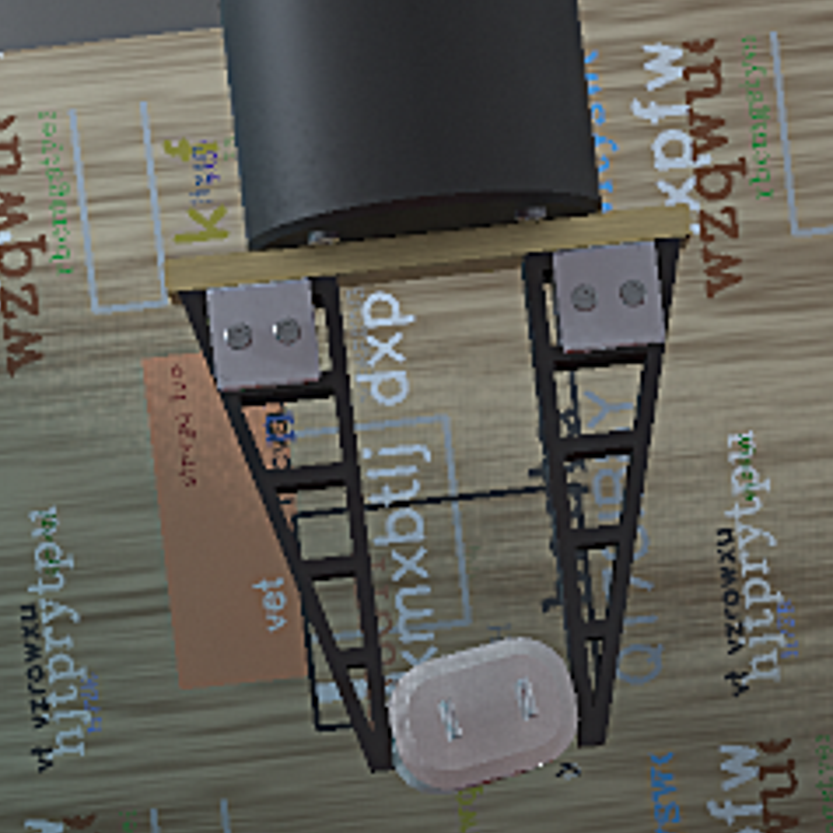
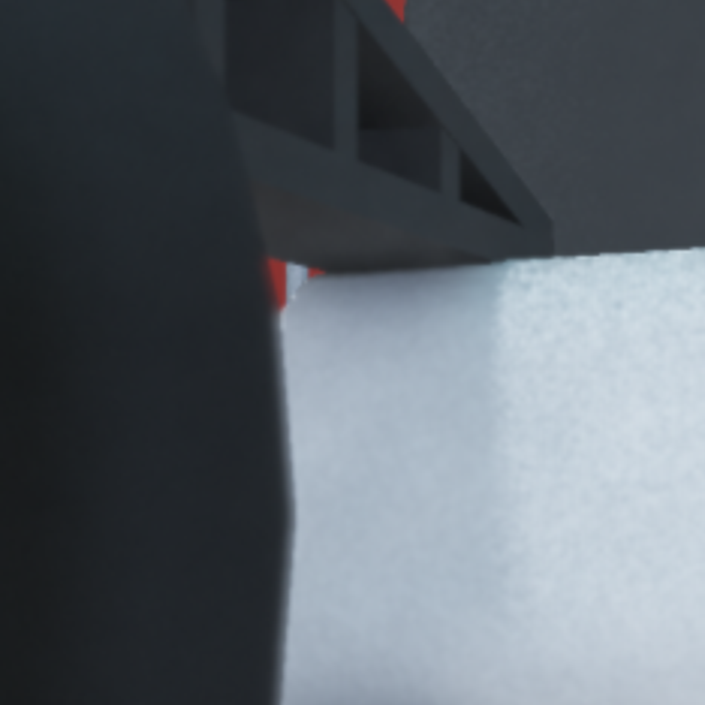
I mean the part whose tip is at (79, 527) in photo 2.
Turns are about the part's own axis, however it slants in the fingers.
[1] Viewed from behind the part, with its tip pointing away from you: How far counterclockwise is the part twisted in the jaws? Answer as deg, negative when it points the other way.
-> -9

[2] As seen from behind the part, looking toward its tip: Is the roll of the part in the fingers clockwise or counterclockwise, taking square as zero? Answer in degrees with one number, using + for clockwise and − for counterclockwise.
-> +9
